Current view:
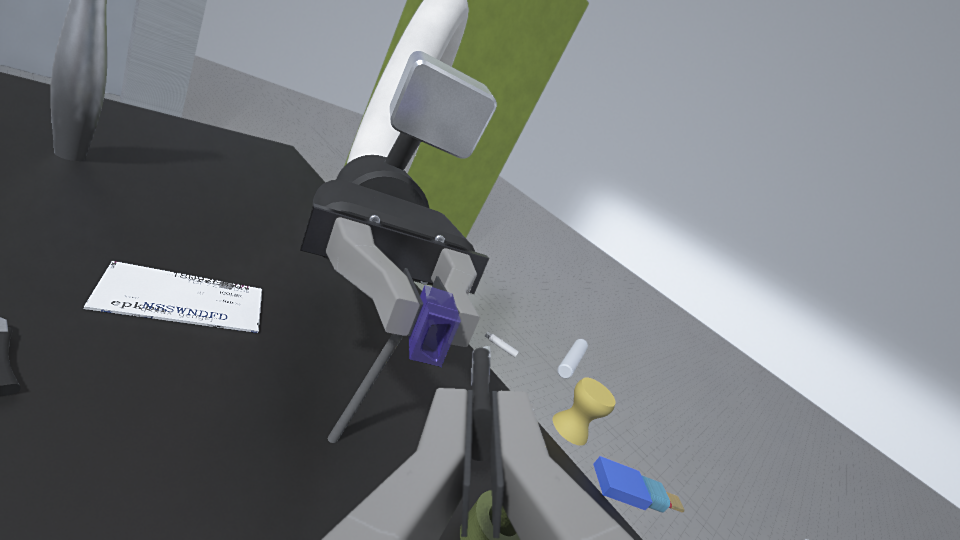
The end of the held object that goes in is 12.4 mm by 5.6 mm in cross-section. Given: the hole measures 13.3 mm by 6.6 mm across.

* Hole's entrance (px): [435, 341]
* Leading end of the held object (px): [480, 359]
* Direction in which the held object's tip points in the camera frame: [-0.01, -0.29, 0.96]
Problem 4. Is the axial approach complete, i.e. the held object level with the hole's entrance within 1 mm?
Yes
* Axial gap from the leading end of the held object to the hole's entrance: 0.7 mm
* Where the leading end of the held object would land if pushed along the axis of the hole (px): [480, 357]
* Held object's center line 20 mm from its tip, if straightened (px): [492, 395]
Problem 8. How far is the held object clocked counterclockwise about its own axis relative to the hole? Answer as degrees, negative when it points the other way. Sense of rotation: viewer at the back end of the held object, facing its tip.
19
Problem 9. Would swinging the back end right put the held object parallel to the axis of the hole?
Yes
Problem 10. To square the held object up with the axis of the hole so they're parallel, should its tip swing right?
No
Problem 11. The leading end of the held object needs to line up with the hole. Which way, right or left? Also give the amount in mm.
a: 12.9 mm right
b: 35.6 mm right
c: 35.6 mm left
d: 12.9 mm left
d
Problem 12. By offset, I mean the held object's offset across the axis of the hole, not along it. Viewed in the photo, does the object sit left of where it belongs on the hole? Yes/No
No
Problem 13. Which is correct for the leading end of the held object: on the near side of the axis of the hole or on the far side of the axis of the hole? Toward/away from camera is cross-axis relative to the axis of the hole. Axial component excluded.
Far side
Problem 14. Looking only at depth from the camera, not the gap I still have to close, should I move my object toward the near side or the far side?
Toward the near side.
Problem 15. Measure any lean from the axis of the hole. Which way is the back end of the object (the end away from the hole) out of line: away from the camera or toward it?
Toward it
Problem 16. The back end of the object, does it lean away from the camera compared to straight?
No
